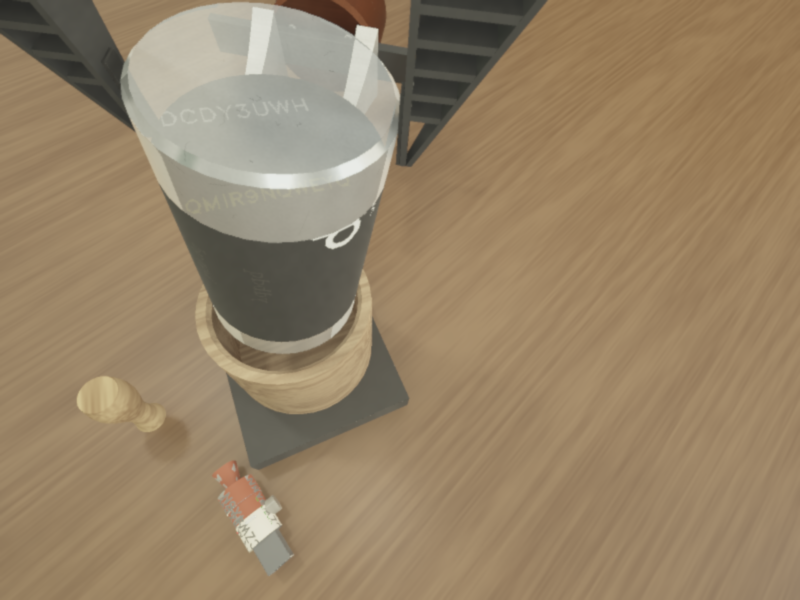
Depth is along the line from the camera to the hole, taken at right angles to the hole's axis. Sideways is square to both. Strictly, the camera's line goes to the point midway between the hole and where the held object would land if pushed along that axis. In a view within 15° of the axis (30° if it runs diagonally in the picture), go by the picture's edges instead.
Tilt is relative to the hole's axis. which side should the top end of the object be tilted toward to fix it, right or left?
left
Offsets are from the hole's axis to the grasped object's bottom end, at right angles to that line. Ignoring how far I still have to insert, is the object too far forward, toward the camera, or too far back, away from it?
It's too far back.
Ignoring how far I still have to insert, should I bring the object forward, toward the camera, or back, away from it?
I should bring it forward.
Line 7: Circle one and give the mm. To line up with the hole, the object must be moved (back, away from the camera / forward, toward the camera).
Forward, toward the camera, 1.9 mm
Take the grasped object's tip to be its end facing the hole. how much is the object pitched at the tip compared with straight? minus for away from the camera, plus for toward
-5°
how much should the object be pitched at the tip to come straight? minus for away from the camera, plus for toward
+5°
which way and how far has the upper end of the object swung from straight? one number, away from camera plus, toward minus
-5°
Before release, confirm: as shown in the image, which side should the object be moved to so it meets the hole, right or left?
Left
